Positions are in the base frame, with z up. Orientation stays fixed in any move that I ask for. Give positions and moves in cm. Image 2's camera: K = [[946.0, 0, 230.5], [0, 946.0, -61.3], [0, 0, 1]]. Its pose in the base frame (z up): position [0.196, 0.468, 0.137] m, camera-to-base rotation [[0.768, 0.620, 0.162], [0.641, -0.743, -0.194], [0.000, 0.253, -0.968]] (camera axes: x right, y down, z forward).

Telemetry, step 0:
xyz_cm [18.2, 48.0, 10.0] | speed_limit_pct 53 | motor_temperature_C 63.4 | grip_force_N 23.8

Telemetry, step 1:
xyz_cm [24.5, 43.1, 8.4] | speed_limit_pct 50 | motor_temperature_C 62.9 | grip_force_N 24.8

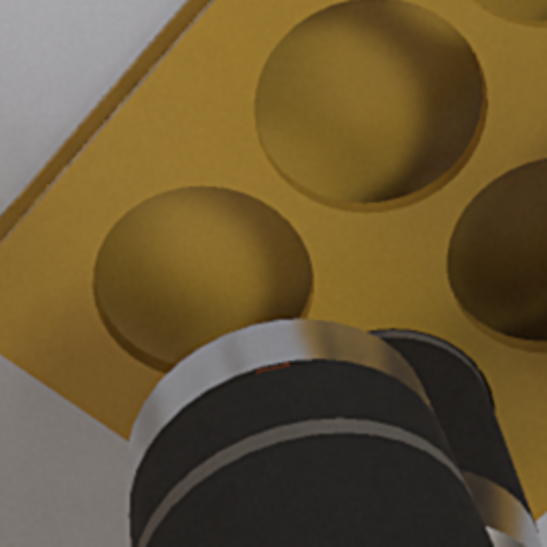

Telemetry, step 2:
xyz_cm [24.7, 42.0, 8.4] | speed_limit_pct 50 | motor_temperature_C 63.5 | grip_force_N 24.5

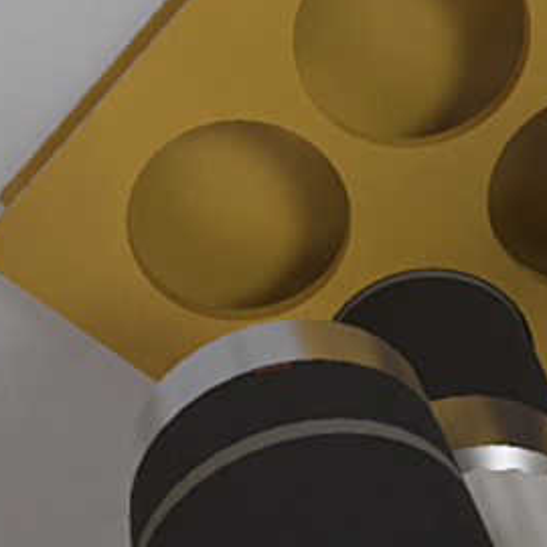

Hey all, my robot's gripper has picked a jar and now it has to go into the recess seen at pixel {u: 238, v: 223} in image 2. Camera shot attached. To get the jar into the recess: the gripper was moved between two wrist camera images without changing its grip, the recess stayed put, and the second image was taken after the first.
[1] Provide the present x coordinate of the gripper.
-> 24.7 cm

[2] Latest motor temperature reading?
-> 63.5 C

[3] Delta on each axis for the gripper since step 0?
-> [6.5, -6.0, -1.6]
